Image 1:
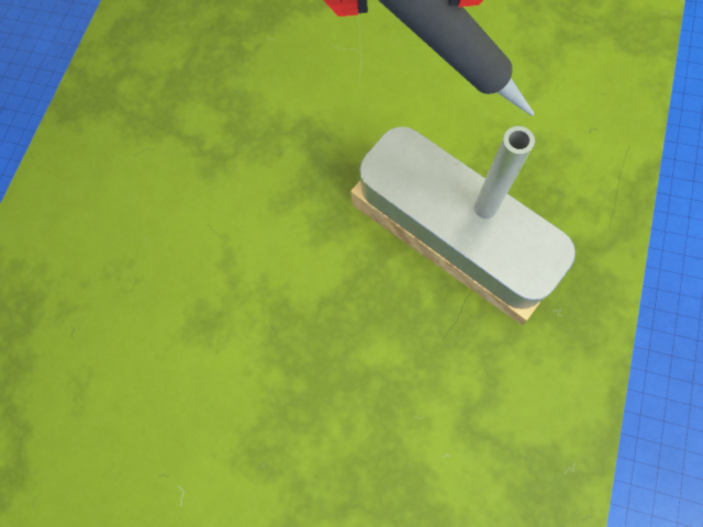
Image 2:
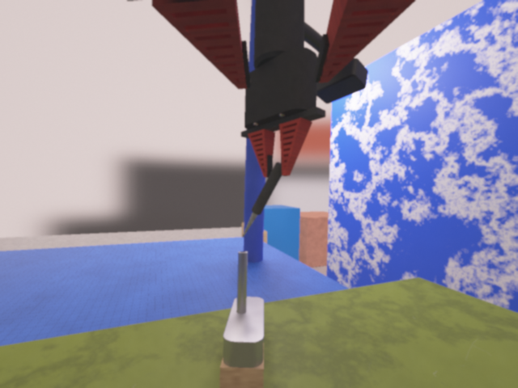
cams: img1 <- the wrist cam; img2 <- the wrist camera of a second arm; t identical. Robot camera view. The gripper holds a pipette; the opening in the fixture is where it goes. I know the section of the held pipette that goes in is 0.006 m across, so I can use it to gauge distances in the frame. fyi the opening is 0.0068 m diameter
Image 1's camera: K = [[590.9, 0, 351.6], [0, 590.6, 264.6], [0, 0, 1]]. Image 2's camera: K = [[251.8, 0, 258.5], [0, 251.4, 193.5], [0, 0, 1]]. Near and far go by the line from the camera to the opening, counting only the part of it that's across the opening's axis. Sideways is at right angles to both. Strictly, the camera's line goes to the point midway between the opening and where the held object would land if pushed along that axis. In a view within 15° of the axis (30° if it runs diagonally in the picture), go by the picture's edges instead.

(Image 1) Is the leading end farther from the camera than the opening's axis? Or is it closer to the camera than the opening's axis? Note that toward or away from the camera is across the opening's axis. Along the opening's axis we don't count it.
Farther
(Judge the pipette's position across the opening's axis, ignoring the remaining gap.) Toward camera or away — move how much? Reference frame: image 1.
1 mm toward the camera.
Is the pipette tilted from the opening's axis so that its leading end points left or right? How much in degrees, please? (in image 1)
24° right
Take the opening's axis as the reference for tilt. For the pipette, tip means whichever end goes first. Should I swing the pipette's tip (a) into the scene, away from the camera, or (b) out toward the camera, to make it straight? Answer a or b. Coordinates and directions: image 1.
b
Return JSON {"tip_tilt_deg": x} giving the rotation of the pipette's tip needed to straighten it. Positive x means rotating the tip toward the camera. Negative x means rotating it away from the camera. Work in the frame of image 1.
{"tip_tilt_deg": 23}
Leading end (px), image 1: (531, 113)
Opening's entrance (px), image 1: (519, 139)
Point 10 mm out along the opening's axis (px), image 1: (526, 124)
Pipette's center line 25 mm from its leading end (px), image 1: (502, 83)
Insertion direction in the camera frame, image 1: [0.04, 0.27, 0.96]
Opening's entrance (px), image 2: (242, 252)
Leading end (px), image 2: (242, 237)
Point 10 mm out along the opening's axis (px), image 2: (243, 242)
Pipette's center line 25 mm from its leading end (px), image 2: (253, 217)
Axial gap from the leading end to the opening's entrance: 15 mm
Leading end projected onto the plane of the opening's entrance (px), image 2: (242, 252)
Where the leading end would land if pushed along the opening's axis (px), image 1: (520, 137)
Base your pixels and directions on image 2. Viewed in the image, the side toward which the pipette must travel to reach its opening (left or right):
Right
